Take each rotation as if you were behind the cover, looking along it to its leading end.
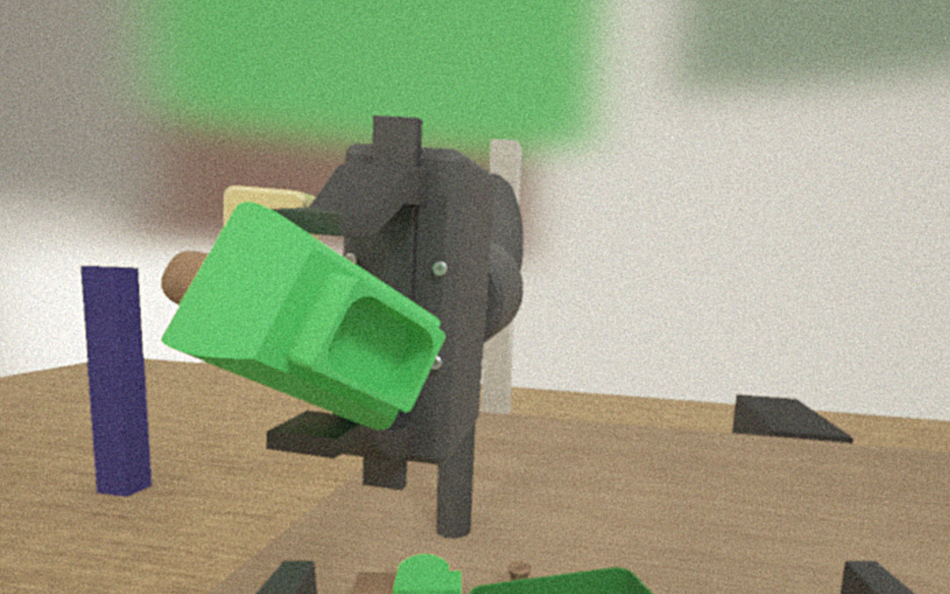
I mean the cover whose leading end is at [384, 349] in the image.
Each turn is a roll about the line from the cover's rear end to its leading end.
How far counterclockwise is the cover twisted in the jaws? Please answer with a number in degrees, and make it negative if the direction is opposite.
28
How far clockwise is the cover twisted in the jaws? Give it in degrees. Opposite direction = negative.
-28
